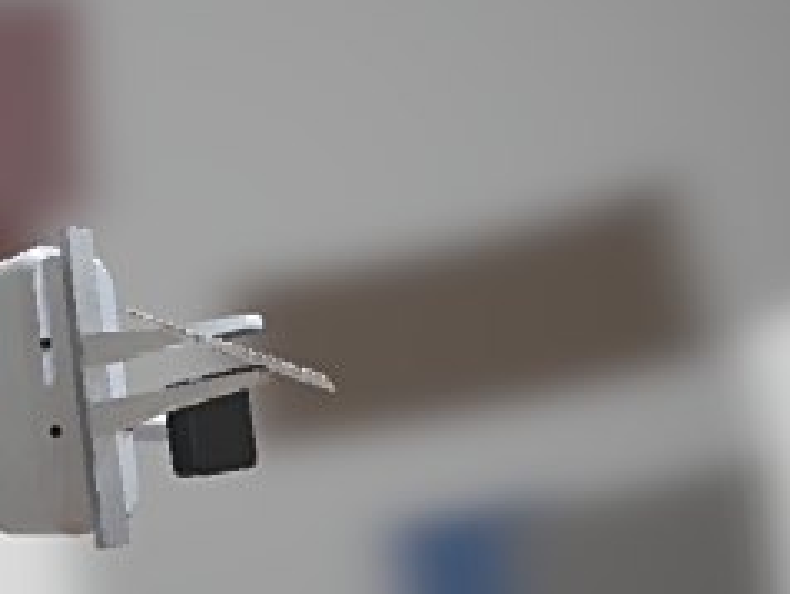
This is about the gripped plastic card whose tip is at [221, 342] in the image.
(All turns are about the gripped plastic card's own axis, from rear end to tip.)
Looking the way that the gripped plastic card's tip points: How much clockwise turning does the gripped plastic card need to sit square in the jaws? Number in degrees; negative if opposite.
+28

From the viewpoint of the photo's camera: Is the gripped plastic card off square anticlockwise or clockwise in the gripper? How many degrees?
clockwise, 28°

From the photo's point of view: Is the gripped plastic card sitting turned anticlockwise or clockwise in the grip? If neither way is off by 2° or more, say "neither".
clockwise

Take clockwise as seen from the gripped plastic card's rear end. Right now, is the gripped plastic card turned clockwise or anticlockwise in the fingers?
anticlockwise

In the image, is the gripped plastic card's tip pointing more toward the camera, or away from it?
toward
